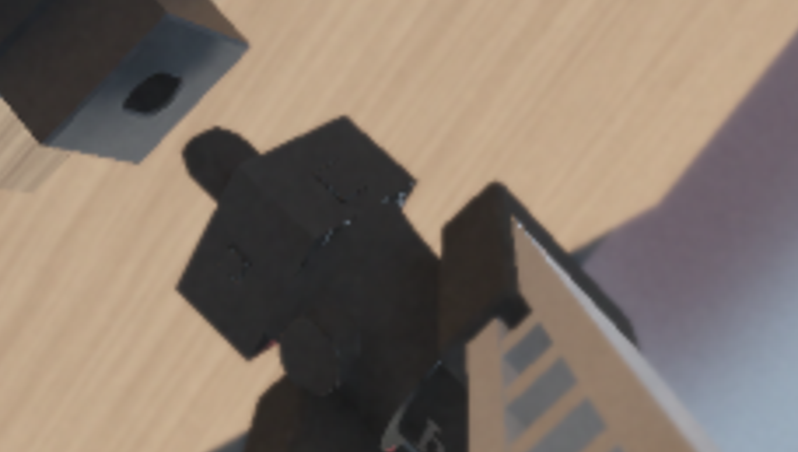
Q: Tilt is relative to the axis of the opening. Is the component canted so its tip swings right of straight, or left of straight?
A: Left
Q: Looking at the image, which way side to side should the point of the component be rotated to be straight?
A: Right
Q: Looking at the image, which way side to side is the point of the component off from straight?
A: Left
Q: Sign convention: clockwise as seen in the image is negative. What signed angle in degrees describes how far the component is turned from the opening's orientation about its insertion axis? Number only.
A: 28
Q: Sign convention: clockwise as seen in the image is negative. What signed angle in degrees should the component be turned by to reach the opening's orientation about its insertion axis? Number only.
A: -28
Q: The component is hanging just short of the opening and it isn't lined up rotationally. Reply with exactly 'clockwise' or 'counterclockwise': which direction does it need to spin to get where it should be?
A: clockwise
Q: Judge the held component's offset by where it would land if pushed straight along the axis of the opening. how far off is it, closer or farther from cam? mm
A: farther, 2 mm
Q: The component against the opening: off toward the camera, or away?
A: away
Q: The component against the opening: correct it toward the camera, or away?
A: toward the camera
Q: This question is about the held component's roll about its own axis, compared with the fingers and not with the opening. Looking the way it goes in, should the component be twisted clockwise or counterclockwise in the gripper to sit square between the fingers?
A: It should be twisted clockwise in the gripper.
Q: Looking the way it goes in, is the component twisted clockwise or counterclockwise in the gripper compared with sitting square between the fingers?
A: It's twisted counterclockwise in the gripper.
